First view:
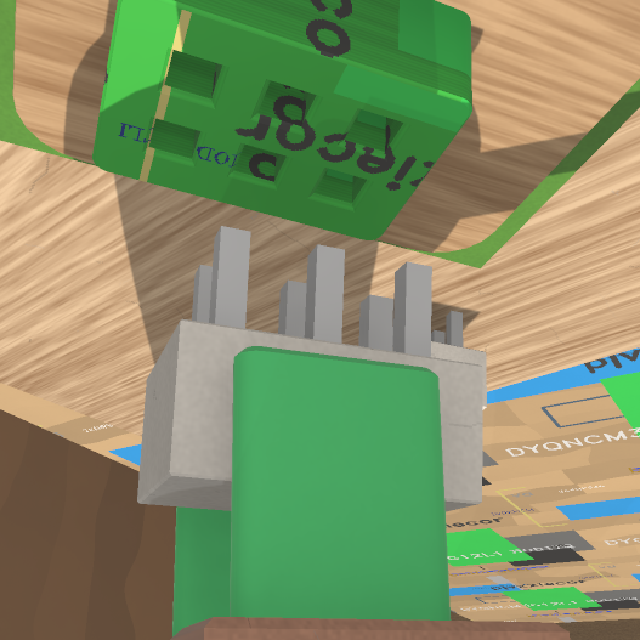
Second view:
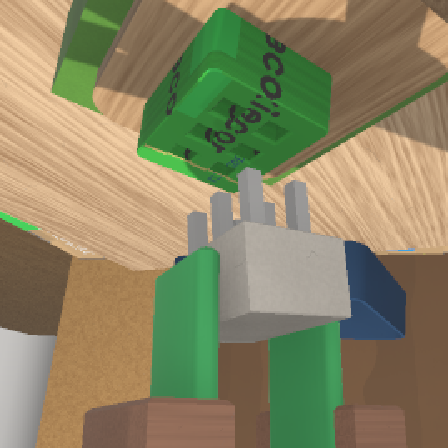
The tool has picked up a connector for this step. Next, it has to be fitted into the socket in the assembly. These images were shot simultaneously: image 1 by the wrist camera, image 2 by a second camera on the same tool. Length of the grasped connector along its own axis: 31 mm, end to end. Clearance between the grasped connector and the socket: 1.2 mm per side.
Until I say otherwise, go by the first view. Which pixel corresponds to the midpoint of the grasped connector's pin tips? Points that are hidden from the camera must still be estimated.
[310, 270]
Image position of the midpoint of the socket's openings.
[272, 139]
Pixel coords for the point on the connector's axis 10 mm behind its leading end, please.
[307, 343]
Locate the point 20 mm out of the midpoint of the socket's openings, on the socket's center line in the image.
[260, 268]
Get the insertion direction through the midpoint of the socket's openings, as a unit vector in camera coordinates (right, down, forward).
[0.05, -0.94, 0.35]
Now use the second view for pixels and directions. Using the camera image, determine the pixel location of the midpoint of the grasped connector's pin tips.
[243, 200]
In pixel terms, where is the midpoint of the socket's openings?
[225, 144]
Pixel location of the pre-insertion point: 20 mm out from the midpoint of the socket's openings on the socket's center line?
[216, 218]
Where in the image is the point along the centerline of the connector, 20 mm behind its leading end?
[248, 283]
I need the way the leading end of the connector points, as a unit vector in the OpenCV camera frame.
[-0.07, -0.98, 0.19]
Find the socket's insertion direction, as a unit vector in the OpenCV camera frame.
[0.09, -0.97, 0.22]
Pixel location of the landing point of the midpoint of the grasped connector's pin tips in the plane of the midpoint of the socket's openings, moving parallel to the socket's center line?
[250, 136]
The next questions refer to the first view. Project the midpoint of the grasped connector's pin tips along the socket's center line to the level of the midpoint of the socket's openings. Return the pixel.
[317, 167]
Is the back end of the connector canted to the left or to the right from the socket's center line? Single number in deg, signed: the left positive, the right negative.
-1
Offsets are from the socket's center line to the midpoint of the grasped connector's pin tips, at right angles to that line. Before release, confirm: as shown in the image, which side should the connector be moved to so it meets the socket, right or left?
Left
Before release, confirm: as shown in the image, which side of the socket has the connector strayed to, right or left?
Right
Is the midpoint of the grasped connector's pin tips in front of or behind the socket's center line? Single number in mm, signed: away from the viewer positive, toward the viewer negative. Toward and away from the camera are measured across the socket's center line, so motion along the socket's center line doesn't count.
4.6
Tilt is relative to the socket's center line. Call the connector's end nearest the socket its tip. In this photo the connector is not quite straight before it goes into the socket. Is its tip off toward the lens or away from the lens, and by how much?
Toward the lens, 10°
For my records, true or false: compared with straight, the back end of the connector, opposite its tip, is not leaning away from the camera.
False
